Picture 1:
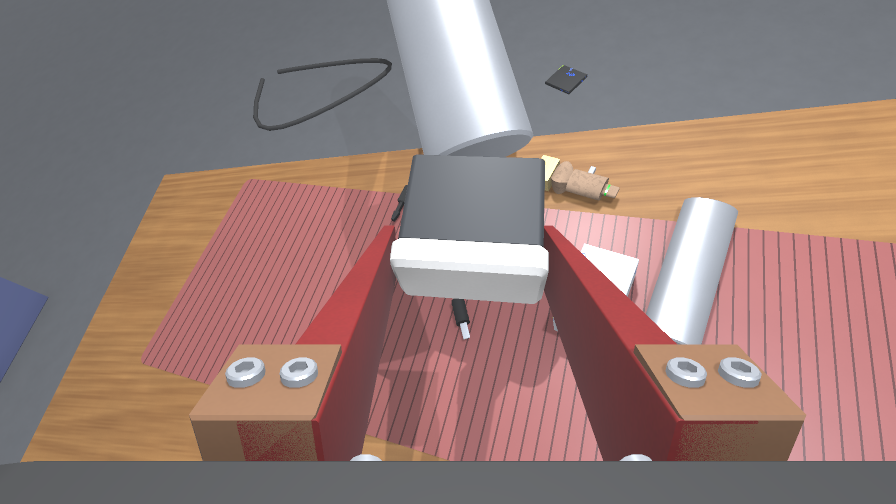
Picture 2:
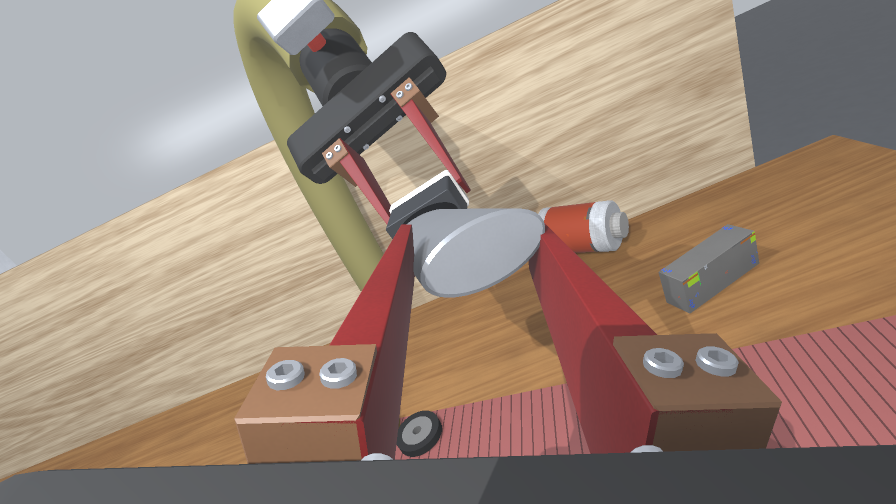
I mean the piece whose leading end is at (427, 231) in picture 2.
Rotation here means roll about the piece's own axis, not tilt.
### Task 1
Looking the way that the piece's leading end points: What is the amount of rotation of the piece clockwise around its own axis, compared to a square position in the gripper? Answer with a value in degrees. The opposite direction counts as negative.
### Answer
-25.0

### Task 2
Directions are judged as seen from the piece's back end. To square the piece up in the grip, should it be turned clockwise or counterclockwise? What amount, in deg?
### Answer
clockwise, 25.0 deg

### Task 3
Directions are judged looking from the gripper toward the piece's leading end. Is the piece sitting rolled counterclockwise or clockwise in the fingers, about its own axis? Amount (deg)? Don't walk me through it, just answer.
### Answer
counterclockwise, 25.0 deg
